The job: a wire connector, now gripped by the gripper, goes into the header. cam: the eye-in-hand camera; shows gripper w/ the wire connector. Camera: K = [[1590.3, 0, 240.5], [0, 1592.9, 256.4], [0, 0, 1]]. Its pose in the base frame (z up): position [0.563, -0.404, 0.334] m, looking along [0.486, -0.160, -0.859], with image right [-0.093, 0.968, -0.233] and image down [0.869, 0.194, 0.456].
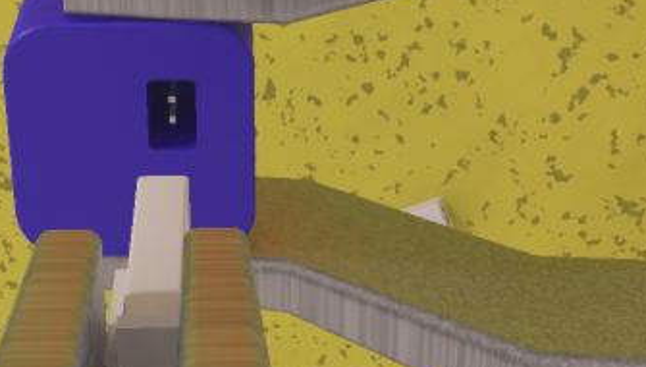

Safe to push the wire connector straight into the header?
Yes. It's lined up and straight, so guide it straight in.
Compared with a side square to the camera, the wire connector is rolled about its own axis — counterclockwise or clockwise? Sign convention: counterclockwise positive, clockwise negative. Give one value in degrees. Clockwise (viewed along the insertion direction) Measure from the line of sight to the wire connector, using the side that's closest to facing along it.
+6
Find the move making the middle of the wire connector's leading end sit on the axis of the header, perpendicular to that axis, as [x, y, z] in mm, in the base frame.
[0.0, 0.0, 0.0]
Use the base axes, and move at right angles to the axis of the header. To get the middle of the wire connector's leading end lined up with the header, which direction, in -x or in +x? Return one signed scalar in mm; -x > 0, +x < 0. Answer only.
0.0
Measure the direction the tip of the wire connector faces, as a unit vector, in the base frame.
[0.00, -0.24, -0.97]
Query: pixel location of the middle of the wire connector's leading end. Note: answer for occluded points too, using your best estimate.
[164, 211]
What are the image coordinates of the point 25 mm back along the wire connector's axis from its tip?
[154, 347]
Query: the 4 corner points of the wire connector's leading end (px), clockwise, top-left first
[137, 175], [188, 174], [190, 246], [141, 246]
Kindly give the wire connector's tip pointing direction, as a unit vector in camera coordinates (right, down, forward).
[-0.01, -0.49, 0.87]
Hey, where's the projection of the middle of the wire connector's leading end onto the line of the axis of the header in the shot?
[164, 211]
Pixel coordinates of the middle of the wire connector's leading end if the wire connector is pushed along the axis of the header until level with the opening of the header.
[171, 115]
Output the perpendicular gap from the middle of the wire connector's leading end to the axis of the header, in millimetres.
0.0 mm
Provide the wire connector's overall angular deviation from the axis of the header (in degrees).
0 deg
